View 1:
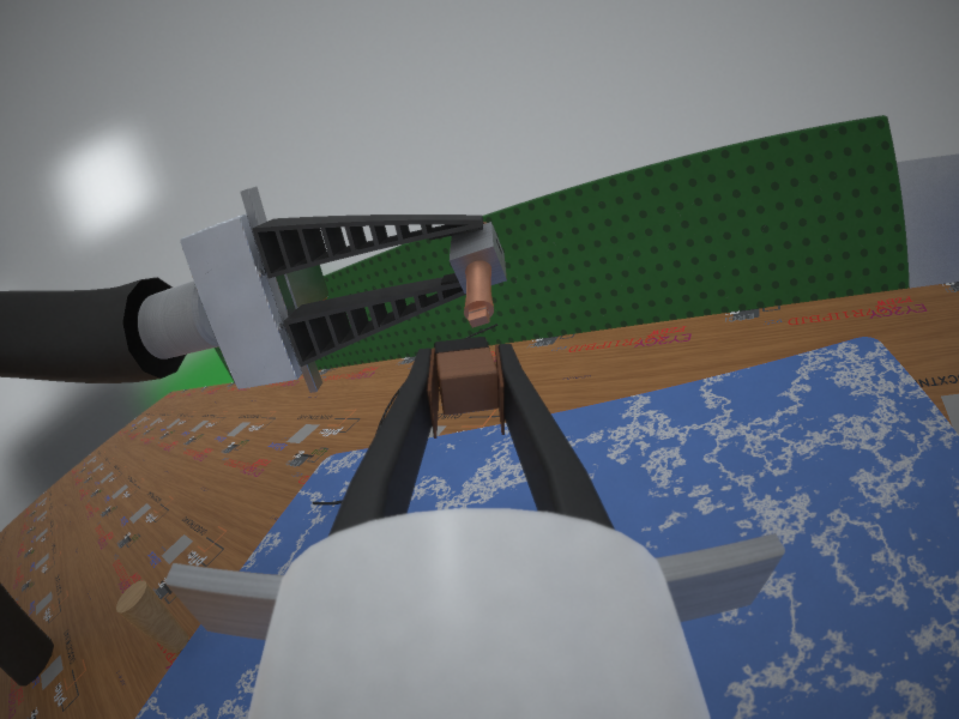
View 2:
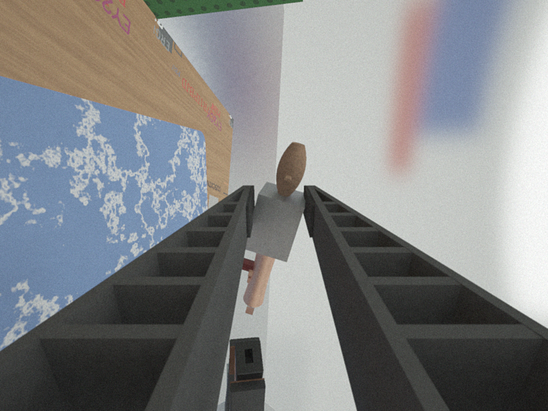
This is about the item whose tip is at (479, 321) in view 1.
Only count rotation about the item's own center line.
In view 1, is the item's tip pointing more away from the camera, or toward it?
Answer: toward

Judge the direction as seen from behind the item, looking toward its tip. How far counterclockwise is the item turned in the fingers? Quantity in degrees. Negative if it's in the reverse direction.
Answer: -8
